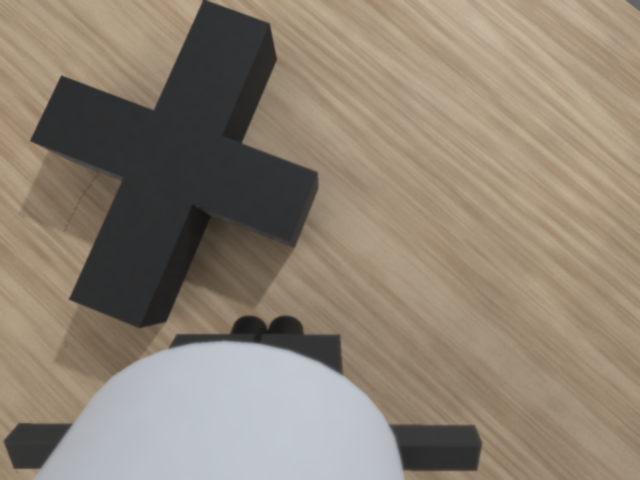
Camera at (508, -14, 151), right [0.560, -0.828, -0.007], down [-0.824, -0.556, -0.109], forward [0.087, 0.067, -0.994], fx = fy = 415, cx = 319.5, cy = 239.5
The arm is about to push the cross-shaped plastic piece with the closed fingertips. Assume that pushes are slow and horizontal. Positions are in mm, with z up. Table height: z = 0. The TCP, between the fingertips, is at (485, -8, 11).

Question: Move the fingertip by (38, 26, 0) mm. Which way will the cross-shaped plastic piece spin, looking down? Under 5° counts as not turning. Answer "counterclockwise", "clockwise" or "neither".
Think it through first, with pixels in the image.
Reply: The push goes from (269, 333) to (269, 195).
In the image, it goes mostly up.
The center of mass is at (184, 166).
The push's line passes right of the center of mass.
Pushing up, right of the center of mass, turns it counterclockwise.
Answer: counterclockwise

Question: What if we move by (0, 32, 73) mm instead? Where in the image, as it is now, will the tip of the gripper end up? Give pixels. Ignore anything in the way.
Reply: (48, 269)

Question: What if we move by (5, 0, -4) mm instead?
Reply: (279, 320)

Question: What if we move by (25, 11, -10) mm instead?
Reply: (286, 254)
